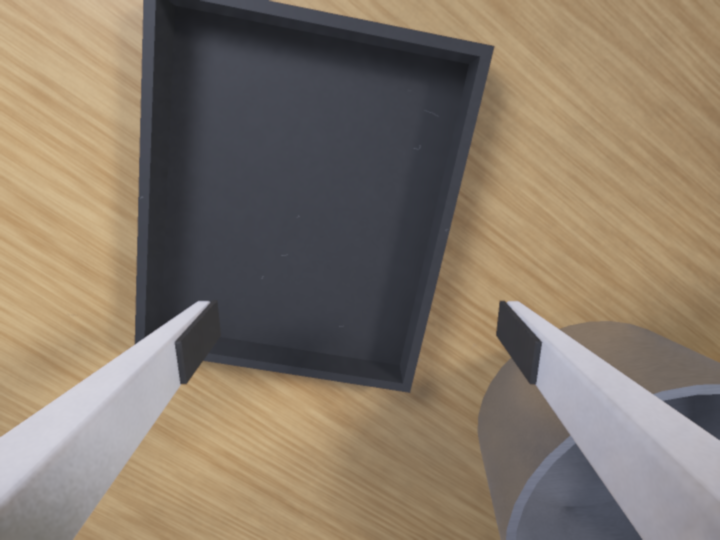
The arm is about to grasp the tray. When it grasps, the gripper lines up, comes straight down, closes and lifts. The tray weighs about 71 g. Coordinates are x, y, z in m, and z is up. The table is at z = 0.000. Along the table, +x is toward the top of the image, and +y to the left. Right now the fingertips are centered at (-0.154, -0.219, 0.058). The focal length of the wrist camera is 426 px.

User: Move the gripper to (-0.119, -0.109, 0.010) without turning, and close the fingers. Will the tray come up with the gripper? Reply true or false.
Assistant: true
